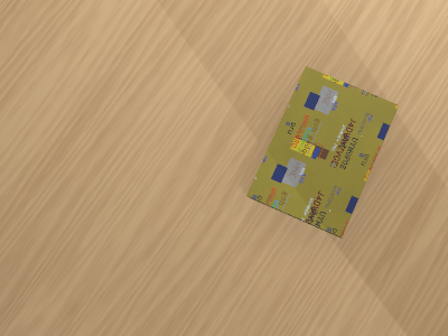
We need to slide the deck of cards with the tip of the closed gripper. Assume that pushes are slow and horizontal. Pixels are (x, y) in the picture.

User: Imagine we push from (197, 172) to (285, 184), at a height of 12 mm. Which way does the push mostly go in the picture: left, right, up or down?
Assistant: right

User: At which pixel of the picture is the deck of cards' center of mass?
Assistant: (323, 152)

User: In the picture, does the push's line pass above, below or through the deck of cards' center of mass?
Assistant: Below it

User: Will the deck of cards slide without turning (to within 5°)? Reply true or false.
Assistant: false
